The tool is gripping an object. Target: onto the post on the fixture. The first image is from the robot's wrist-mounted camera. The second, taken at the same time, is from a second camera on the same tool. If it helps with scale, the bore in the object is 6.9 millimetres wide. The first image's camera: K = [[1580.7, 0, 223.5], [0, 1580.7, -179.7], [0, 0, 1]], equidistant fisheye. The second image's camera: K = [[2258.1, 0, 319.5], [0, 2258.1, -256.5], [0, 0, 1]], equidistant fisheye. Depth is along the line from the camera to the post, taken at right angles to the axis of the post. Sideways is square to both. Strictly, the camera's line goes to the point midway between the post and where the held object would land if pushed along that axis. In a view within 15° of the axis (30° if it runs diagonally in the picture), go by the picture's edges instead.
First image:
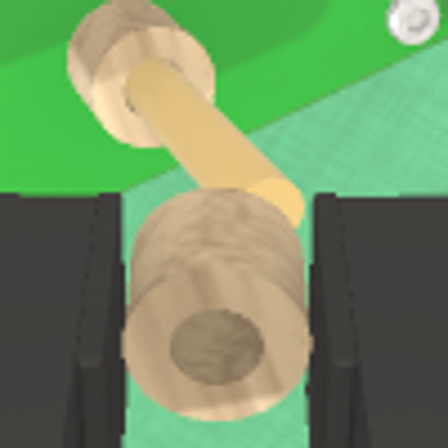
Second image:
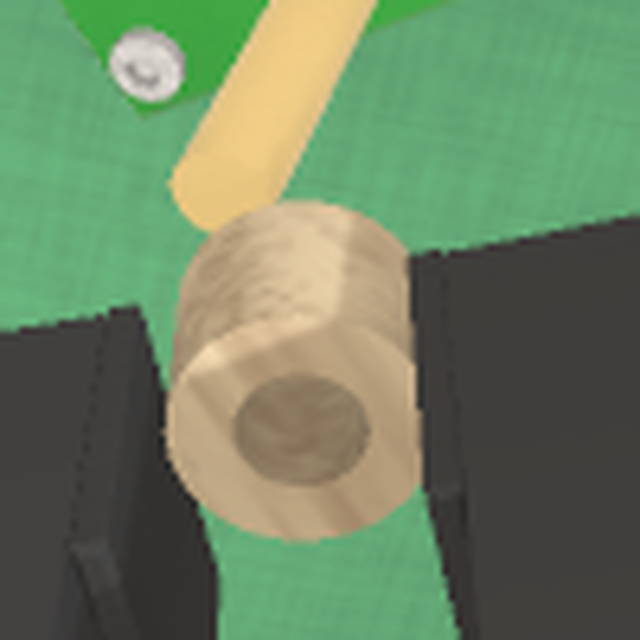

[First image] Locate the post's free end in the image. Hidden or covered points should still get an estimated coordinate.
(269, 211)
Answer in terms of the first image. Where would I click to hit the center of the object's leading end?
(217, 259)
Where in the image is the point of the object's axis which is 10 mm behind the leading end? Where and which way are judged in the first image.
(216, 328)
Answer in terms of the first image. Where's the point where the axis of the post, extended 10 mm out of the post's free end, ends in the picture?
(311, 255)
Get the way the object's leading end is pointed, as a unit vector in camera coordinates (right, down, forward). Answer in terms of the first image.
[0.00, -0.27, 0.96]
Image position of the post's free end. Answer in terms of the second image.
(221, 195)
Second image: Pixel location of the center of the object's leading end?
(302, 308)
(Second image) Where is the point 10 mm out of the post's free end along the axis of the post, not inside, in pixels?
(166, 299)
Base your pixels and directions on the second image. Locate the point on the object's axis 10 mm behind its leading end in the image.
(301, 405)
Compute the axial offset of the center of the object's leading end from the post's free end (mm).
9.7 mm
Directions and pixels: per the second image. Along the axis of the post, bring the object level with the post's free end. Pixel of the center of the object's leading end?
(349, 205)
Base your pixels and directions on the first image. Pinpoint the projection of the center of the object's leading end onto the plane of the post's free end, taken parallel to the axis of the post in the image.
(182, 215)
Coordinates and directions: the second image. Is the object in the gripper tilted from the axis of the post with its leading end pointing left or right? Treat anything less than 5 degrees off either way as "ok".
Left
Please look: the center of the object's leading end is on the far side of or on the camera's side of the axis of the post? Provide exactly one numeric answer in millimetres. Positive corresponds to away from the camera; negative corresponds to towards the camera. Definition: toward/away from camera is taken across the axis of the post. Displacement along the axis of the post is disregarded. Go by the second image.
-3.8
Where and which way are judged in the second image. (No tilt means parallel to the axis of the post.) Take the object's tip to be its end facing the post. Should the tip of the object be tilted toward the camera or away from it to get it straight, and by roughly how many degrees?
Toward the camera, 16.4°
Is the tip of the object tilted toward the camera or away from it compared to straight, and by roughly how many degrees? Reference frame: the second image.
Away from the camera, 16.4°
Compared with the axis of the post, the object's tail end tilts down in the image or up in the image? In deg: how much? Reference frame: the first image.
Down, 7.3 degrees
